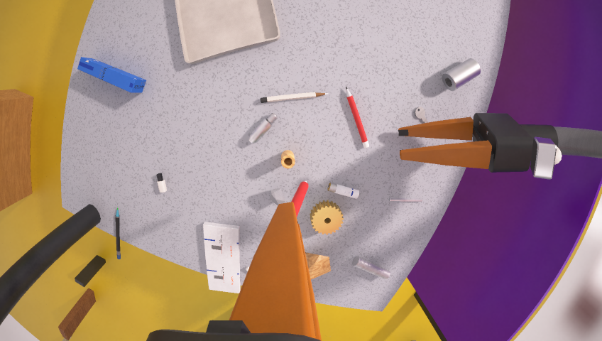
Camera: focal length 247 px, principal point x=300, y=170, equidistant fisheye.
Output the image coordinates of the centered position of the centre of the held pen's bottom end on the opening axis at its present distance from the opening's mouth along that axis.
x=289, y=181

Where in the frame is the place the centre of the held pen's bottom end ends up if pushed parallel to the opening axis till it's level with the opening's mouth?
x=300, y=161

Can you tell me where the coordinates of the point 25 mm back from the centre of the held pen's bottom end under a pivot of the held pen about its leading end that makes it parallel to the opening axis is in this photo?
x=308, y=188

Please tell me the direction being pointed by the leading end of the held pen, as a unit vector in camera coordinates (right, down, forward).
[0.16, -0.29, 0.94]

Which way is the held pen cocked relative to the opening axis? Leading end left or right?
Right

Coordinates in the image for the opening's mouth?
x=288, y=161

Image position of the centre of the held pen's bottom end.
x=306, y=180

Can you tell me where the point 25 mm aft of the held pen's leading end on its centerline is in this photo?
x=302, y=189

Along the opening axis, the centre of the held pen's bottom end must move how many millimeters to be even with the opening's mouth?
Can't tell exactly from nearly end-on: probably 71 to 106 mm. A look from the side would settle it.

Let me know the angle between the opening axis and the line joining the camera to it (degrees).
14

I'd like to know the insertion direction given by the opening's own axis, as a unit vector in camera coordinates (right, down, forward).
[-0.07, -0.28, 0.96]
